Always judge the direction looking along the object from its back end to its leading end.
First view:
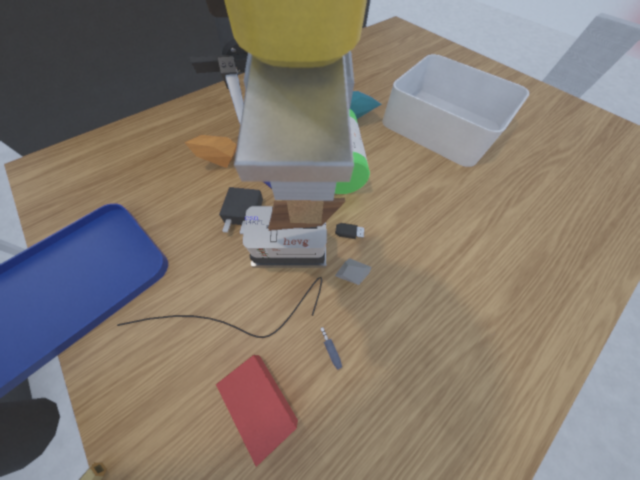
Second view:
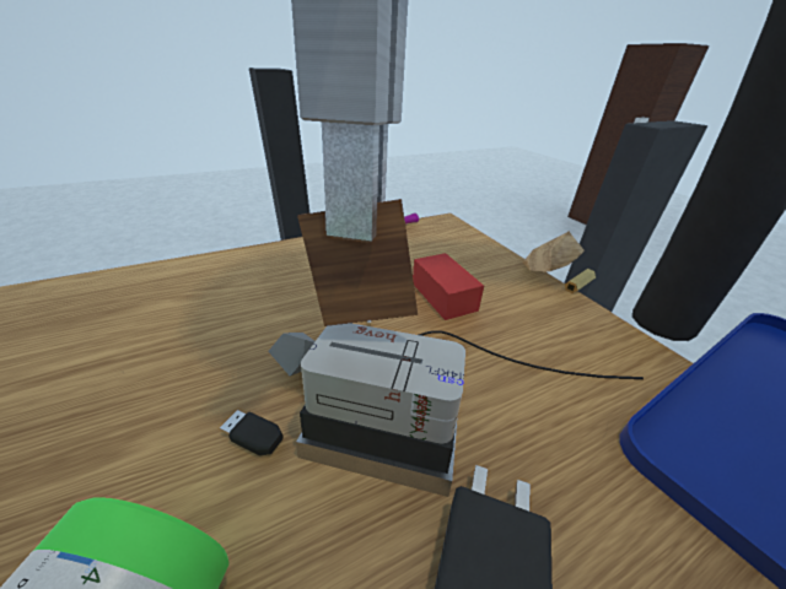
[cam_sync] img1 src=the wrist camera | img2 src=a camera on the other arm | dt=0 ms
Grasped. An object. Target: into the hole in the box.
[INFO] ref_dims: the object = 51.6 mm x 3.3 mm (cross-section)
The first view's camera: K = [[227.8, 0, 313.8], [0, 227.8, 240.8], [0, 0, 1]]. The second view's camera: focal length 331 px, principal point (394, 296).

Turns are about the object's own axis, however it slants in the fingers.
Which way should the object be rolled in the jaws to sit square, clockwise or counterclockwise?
clockwise
